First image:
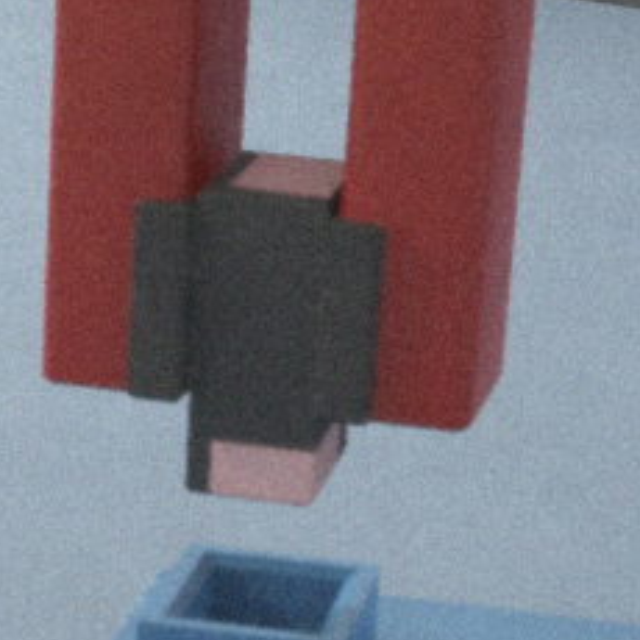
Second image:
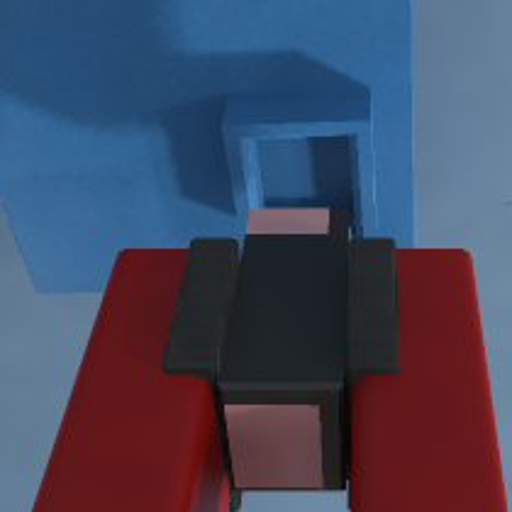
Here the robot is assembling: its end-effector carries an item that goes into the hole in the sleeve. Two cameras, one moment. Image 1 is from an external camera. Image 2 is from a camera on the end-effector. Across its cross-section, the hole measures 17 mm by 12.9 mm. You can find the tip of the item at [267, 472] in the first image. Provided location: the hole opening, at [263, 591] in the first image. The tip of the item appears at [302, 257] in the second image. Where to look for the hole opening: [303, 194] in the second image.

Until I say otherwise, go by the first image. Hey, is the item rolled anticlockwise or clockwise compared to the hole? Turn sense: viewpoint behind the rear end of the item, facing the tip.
clockwise
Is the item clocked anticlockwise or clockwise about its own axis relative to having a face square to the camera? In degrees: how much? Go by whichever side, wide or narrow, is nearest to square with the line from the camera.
clockwise, 12°
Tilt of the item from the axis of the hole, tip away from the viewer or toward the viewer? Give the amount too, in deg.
away, 4°
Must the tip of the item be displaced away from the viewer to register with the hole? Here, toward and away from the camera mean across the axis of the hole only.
no
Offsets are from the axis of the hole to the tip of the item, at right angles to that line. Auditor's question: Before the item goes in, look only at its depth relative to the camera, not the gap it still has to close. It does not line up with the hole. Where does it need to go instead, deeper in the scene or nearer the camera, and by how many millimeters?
Nearer the camera, 0.8 mm
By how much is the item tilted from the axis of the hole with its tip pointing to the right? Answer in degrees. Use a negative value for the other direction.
1
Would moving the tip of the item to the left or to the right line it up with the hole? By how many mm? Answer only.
right, 0.3 mm
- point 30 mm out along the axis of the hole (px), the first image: [283, 275]
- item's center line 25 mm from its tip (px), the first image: [281, 207]
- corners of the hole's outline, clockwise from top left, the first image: [213, 555], [346, 570], [317, 630], [175, 613]
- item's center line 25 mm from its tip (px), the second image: [286, 419]
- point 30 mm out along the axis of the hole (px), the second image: [287, 374]
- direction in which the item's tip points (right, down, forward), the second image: [0.00, -0.56, 0.83]
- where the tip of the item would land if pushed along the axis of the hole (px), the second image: [307, 198]
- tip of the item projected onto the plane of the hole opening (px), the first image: [260, 588]
